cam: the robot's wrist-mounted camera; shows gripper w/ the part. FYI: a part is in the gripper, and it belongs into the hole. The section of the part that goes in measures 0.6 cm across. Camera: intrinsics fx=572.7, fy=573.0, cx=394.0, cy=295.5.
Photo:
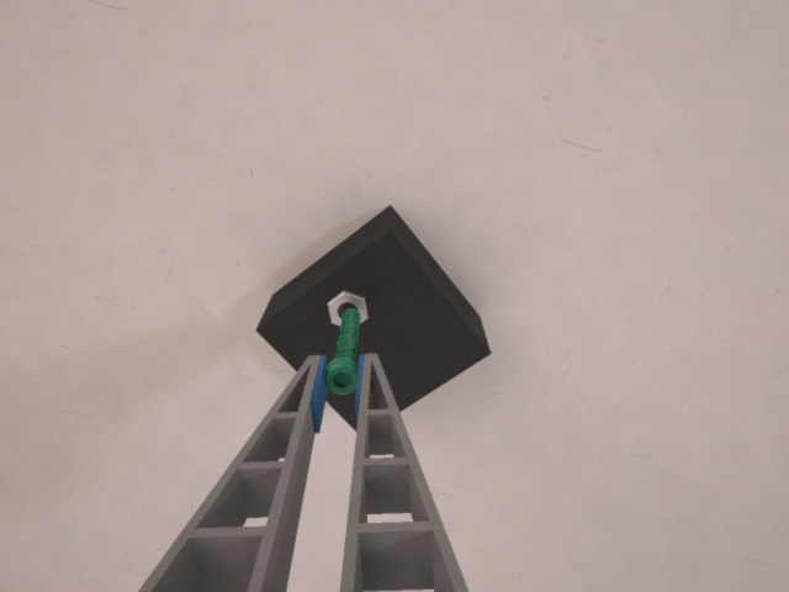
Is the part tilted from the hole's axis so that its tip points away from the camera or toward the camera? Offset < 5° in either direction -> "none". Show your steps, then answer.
Tip at [351, 316]
30 mm back along its center line: [345, 360]
If it were straight, that would be at [344, 364]
The difference has a component of 3.7 px toward the camera
At about 3.09 px/mm, that's 3.7 / 3.09 = 1.2 mm
Its rear end leans asin(1.2 / 30) = 2° that way, so its tip points away from the camera
Answer: none
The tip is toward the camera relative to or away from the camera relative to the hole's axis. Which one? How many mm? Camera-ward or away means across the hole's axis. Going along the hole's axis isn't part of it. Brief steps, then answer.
Tip at [351, 316], hole at [347, 311]
Gap along the axis ≈ 3.3 mm
Pushed straight in, it lands at [352, 311]
Its miss has a component of 1.0 px toward the camera
Scale that way ≈ 2.7 px/mm
Offset = 1.0 / 2.7 = 0.4 mm
Answer: toward, 0.4 mm
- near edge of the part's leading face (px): [352, 308]
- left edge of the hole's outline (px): [337, 310]
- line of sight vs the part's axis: 24°
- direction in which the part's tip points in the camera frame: [-0.01, -0.38, 0.93]
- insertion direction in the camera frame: [0.00, -0.41, 0.91]
